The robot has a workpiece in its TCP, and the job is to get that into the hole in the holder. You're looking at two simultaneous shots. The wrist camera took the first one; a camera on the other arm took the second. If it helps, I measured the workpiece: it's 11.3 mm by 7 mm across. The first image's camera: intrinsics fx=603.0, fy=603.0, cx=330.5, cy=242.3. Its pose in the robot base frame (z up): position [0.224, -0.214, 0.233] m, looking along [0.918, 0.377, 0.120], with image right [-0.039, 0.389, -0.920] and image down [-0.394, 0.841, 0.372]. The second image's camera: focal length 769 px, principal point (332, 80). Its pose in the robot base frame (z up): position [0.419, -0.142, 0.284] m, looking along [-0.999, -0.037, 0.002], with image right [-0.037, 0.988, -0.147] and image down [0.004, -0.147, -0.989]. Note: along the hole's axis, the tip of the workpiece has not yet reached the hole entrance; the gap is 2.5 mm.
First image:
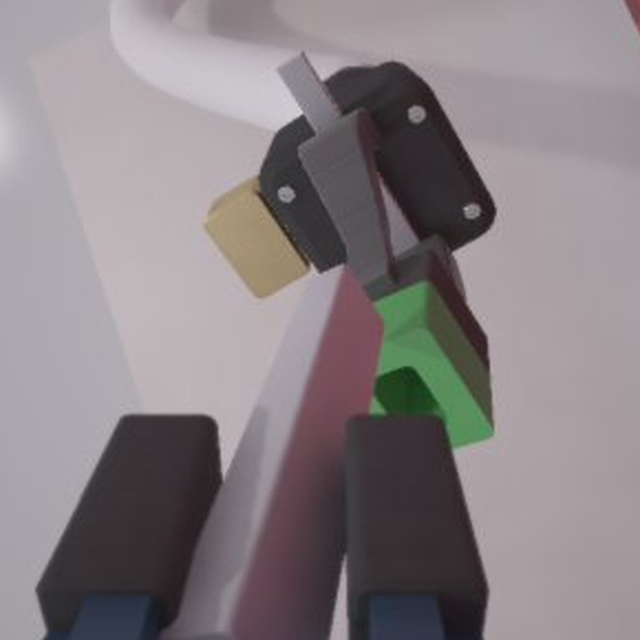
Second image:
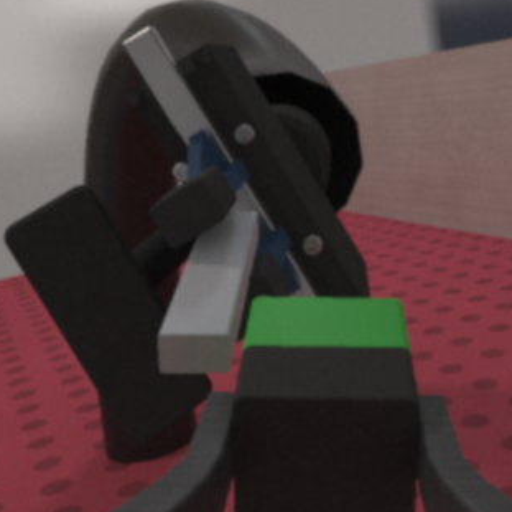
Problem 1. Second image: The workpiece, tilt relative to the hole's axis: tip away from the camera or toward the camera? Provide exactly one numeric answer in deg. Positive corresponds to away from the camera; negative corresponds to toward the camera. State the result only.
0
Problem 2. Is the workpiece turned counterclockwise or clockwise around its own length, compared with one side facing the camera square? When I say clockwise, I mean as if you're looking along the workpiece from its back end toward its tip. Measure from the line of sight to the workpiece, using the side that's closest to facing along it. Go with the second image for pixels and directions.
clockwise
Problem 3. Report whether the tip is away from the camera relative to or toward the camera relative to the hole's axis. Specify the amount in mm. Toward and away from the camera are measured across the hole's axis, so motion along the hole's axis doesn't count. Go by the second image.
away, 5 mm
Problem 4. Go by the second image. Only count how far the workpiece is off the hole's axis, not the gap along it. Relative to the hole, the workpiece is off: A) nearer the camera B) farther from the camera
B
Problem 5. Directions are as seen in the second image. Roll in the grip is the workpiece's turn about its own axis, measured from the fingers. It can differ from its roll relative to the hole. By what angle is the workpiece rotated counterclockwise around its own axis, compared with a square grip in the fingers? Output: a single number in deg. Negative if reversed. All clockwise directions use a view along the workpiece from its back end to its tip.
32
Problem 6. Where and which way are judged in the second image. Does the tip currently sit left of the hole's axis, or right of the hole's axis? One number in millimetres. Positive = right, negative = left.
-21
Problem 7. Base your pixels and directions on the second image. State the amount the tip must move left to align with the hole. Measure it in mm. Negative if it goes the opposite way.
-21
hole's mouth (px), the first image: (407, 402)
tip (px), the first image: (345, 303)
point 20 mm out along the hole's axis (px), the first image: (396, 512)
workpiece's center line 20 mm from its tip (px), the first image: (316, 404)
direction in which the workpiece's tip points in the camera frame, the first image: [0.18, -0.47, 0.86]
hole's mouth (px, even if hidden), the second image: (326, 352)
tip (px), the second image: (194, 353)
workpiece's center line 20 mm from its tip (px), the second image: (213, 290)
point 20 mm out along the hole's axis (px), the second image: (327, 288)
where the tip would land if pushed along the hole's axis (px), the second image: (191, 363)
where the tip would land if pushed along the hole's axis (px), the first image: (348, 293)
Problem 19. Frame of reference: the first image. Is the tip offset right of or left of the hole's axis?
left
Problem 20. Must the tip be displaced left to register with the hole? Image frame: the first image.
no
